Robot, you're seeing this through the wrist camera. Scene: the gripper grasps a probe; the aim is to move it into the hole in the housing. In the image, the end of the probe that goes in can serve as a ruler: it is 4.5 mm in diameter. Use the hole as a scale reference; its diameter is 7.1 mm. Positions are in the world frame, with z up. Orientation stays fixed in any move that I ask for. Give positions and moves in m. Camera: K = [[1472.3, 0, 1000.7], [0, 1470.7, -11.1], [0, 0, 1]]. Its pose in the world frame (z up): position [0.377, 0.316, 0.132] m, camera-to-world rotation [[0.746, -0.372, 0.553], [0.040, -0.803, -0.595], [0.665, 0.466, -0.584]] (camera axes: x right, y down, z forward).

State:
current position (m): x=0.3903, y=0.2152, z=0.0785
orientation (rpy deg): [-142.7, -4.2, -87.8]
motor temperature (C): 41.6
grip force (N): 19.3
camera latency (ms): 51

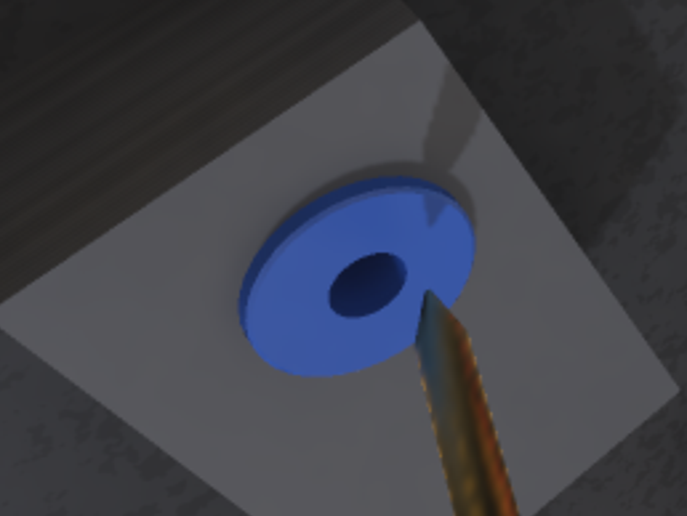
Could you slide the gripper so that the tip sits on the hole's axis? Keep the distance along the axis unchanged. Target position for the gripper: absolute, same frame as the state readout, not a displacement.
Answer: x=0.3866, y=0.2149, z=0.0785

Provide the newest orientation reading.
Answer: [-142.7, -4.2, -87.8]
